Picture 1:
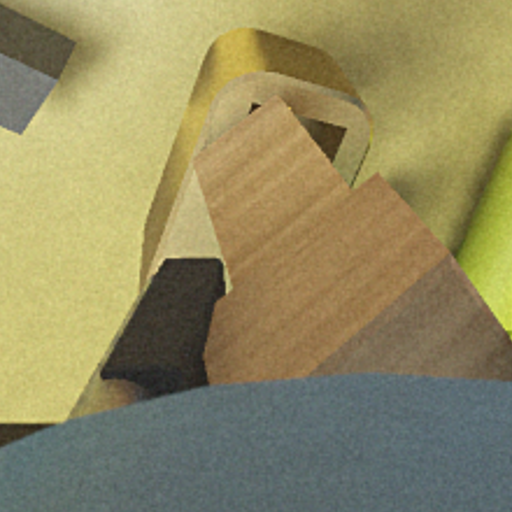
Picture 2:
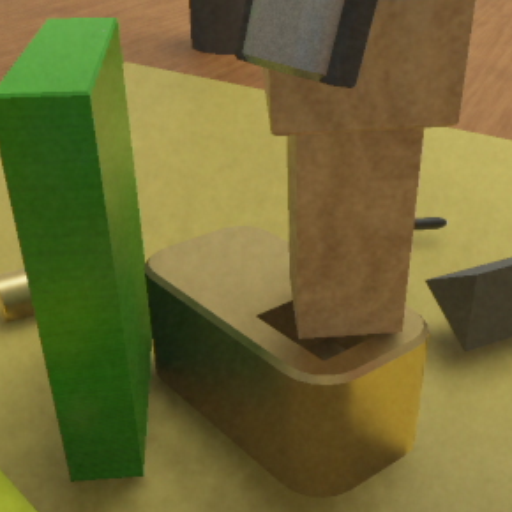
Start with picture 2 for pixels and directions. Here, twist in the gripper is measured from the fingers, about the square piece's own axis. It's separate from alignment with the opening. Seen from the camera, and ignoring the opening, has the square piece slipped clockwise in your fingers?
No
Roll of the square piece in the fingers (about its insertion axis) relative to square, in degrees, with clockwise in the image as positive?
-31°
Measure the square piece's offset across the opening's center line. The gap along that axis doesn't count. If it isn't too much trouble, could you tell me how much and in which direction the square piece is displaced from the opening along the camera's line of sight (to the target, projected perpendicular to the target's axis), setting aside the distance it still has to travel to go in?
3.8 mm away from the camera
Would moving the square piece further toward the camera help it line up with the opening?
Yes
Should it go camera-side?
Yes.
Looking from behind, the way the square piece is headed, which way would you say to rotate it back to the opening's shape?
Counterclockwise.
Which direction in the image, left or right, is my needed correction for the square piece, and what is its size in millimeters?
Left, 3.7 mm
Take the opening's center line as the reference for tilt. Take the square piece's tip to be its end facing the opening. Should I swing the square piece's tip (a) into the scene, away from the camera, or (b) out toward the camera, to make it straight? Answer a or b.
b
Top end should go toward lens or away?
away
